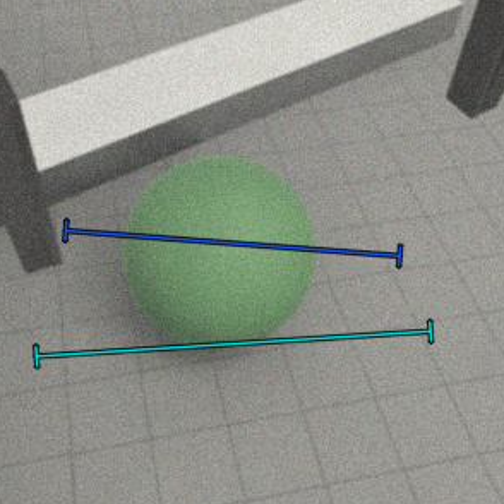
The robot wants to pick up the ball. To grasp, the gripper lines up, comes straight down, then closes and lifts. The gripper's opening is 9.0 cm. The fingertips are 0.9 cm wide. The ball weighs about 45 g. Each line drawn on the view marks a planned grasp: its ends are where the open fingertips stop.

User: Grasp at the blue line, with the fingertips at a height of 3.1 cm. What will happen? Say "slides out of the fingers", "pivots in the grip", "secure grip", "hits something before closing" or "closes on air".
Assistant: secure grip
